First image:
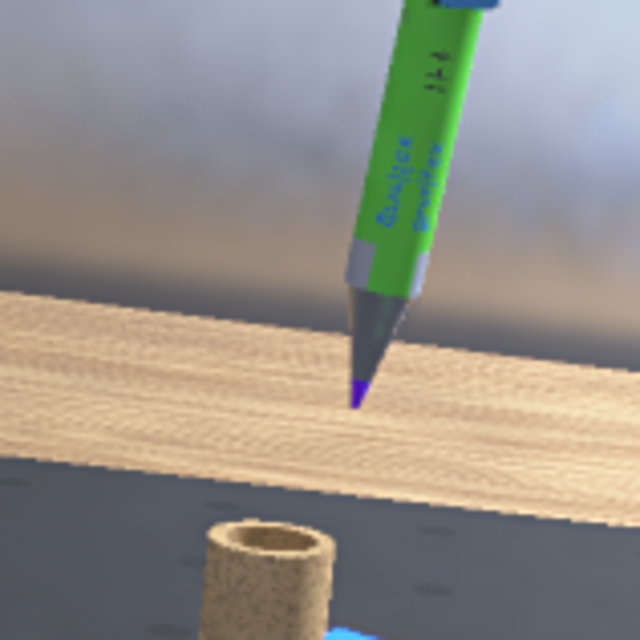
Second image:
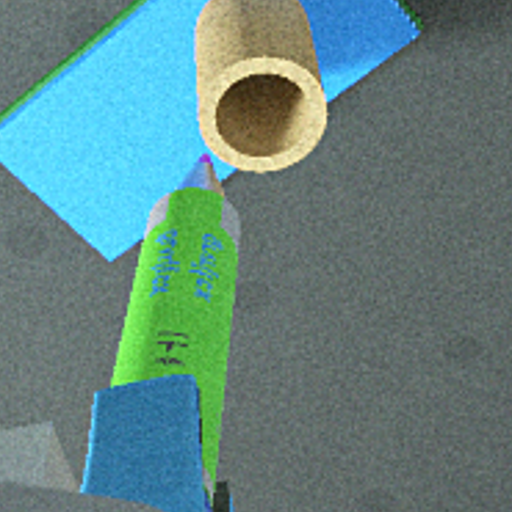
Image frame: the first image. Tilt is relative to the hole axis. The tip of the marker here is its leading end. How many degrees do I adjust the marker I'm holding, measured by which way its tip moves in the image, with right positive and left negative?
6°
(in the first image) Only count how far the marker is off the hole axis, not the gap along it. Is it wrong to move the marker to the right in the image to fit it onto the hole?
Yes
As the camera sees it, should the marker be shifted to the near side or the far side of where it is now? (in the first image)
the far side
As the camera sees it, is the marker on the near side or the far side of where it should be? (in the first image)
the near side
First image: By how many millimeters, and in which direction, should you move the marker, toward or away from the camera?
4 mm away from the camera
